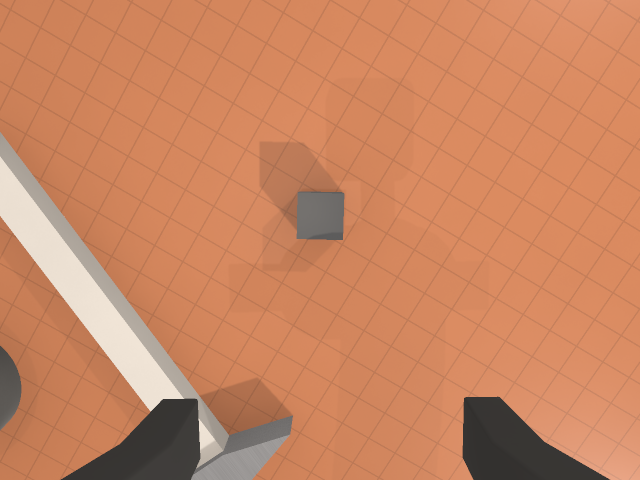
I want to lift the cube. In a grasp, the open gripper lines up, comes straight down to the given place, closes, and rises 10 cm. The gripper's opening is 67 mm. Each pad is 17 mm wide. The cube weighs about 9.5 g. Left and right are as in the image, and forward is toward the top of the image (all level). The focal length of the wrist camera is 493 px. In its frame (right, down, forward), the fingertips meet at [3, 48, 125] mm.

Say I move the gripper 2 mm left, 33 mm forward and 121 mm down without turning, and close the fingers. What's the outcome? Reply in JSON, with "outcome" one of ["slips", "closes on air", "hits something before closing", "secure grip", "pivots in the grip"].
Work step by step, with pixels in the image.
Open fingertips: [256, 240] and [393, 239]
Their height above the table: 15 mm
Way in: clear.
The fingers overlap it by 7 mm from their tips.
Width at the pads: 21 mm
Once gripped, the pads press on it head-on.
Weight: about 9.5 g
Center of mass: [320, 214], 9 mm horizontally from the middle of where it's gripped
The pads can hold that.
Answer: {"outcome": "secure grip"}

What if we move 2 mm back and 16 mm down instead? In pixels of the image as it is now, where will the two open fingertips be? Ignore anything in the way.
[213, 407] and [447, 406]

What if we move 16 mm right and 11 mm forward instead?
[259, 389] and [527, 387]

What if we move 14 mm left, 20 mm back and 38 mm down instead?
[188, 427] and [387, 425]

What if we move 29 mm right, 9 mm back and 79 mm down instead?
[319, 355] and [481, 354]
